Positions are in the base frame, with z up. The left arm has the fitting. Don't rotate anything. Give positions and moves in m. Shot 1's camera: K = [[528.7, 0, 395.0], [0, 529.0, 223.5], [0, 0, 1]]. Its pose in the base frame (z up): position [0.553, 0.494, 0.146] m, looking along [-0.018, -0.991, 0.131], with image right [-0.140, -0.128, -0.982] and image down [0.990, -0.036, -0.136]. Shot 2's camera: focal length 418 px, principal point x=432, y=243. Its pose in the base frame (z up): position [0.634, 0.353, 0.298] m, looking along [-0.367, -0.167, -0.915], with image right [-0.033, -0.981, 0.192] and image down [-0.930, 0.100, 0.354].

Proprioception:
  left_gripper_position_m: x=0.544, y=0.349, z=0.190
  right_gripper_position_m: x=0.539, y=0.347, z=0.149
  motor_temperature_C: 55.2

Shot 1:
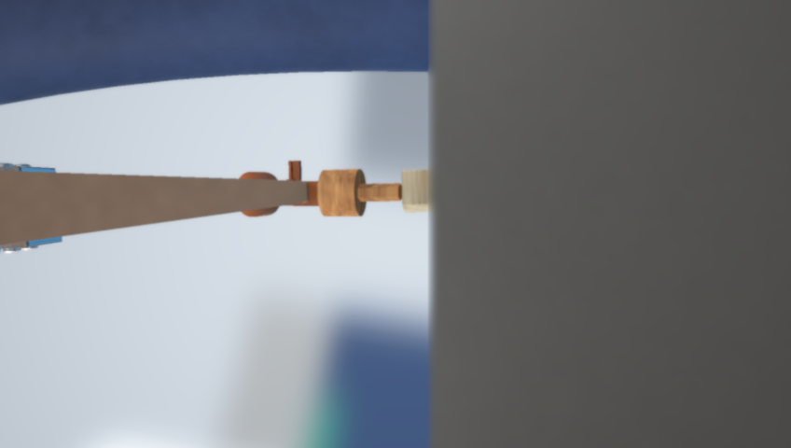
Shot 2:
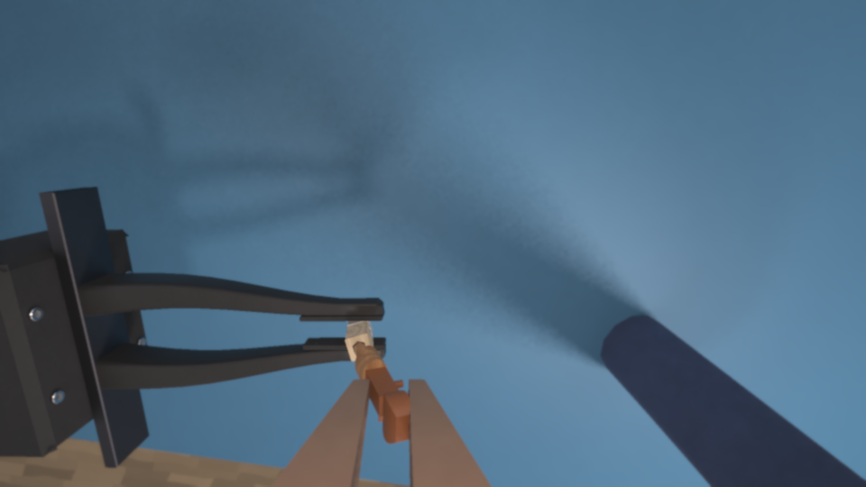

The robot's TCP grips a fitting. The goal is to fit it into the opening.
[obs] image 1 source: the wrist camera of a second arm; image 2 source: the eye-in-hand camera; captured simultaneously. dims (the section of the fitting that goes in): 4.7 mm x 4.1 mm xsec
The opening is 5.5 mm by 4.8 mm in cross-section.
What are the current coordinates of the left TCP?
x=0.544, y=0.349, z=0.190
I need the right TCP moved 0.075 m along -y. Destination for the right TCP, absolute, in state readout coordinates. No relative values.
x=0.539, y=0.272, z=0.149
